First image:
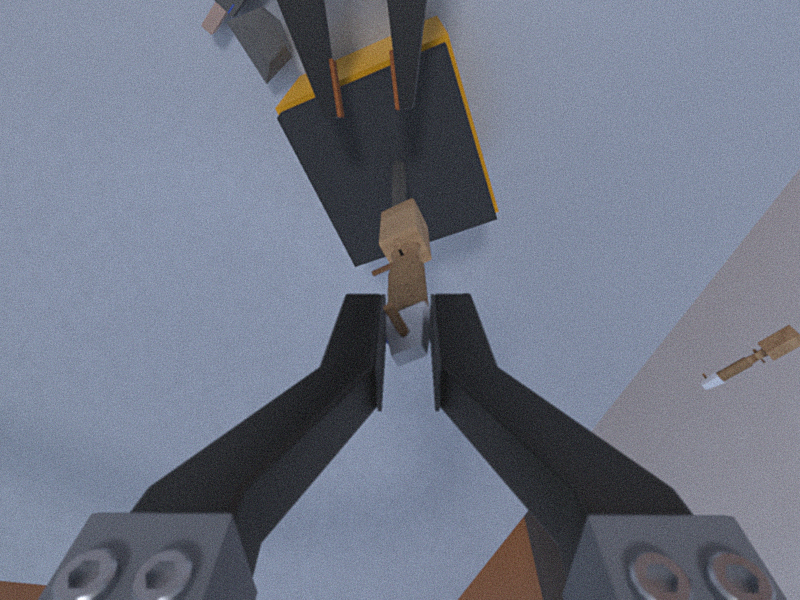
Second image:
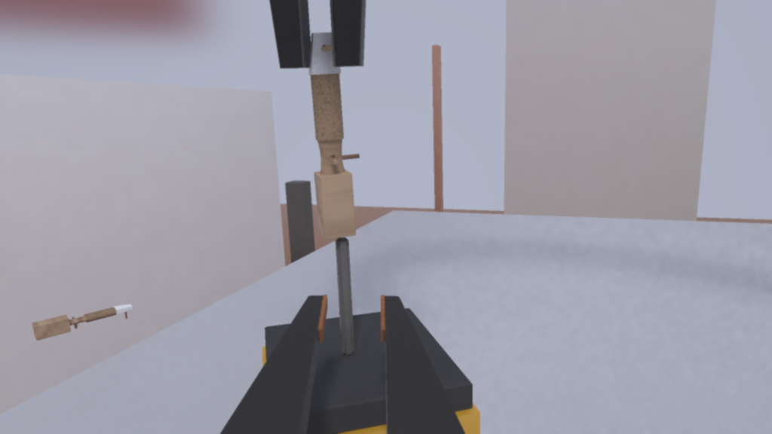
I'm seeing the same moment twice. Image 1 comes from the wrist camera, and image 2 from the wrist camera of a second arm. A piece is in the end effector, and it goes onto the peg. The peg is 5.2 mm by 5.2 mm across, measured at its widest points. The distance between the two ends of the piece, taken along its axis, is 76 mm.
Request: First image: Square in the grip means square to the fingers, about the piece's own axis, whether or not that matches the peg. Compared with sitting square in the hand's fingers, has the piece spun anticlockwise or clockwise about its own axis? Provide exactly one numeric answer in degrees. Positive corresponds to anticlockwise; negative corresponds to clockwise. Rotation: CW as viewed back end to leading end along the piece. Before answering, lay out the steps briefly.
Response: Across its leading end, its midline runs from (388, 227) to (420, 212)
Square in the fingers, that would run from (386, 220) to (422, 220)
So it's rolled about 25° anticlockwise
Answer: 25

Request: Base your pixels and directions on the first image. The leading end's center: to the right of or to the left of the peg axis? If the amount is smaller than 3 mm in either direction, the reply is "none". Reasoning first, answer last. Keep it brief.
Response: Leading end at (404, 220), peg at (399, 217)
Gap along the axis ≈ 1.8 mm
Pushed straight on, it lands at (404, 218)
Its miss has a component of 4.9 px to the right
Scale that way ≈ 2.83 px/mm
Offset = 4.9 / 2.83 = 1.7 mm
Answer: none

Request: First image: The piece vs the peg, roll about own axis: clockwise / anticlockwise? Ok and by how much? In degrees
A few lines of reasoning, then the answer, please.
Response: Across its leading end, its midline runs from (388, 227) to (420, 212)
Matched to the peg, that would run from (387, 226) to (421, 214)
So it's rolled about 5° anticlockwise
Answer: 5 degrees anticlockwise

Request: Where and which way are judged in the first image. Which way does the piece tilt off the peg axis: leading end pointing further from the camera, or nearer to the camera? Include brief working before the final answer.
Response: If it were straight, the piece would be seen about 27° from end-on
It's seen about 22° from end-on
Its back end leans 27 - 22 = 5° nearer to the camera, so its leading end points further from the camera
Answer: Further
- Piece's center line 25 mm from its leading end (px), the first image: (405, 251)
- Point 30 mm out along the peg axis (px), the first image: (400, 263)
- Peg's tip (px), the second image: (341, 237)
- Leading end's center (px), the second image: (337, 233)
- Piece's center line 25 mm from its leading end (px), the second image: (332, 172)
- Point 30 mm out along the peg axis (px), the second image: (337, 163)
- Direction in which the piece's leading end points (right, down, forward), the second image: [0.05, 0.96, 0.28]
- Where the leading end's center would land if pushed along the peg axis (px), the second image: (337, 237)
